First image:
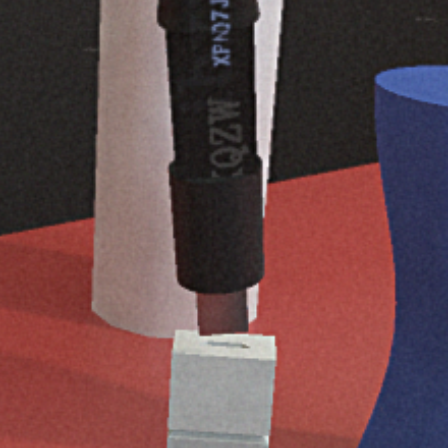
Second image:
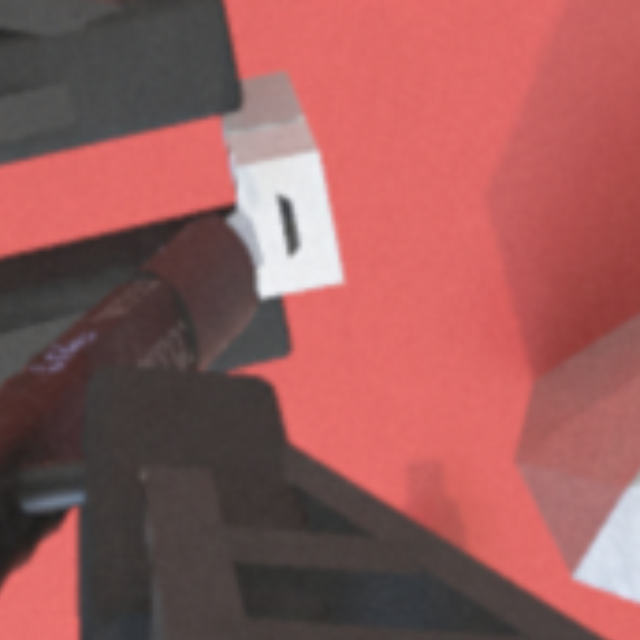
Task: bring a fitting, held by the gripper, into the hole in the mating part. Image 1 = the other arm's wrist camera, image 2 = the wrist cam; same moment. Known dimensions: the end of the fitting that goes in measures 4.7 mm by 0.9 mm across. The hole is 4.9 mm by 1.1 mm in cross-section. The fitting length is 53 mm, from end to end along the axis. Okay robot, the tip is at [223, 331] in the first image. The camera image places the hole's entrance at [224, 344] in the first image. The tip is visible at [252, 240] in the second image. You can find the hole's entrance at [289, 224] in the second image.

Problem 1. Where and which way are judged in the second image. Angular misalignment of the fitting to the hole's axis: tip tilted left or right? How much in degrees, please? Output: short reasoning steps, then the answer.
Tip at [252, 240]
30 mm back along its center line: [97, 390]
If it were straight, that would be at [296, 408]
The difference has a component of 187.5 px left
At about 17.04 px/mm, that's 187.5 / 17.04 = 11.0 mm
Its rear end leans asin(11.0 / 30) = 22° that way, so its tip points right
=> right, 22°
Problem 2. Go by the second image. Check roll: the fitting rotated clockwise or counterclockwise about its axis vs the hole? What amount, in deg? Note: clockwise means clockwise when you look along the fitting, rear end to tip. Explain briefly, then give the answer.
Across its tip, its midline runs from [243, 209] to [262, 271]
Matched to the hole, that would run from [247, 209] to [258, 272]
So it's rolled about 7° counterclockwise
=> counterclockwise, 7°
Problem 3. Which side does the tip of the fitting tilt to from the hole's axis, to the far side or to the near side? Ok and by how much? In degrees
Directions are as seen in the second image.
far side, 7°
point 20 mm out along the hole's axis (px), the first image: [238, 144]
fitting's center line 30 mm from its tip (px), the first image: [210, 57]
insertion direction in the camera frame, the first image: [-0.06, 0.95, 0.31]
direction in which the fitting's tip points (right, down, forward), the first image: [0.04, 0.77, 0.64]
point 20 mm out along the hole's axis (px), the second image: [321, 325]
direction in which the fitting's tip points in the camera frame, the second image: [0.41, -0.16, 0.90]
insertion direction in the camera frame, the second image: [0.03, -0.18, 0.98]
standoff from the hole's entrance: 2.5 mm
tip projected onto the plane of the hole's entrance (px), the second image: [250, 229]
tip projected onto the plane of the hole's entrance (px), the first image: [221, 355]
